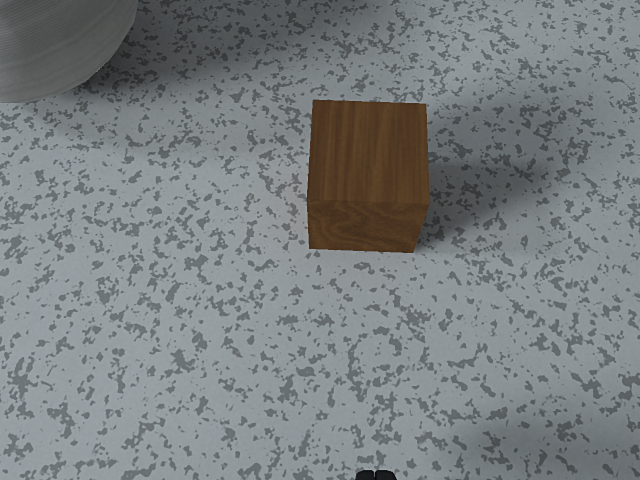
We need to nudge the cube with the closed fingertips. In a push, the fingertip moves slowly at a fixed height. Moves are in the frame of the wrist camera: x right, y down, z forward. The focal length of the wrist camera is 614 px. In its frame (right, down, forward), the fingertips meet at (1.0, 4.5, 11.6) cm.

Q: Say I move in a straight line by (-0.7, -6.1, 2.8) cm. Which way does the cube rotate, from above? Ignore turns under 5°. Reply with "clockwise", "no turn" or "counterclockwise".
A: clockwise
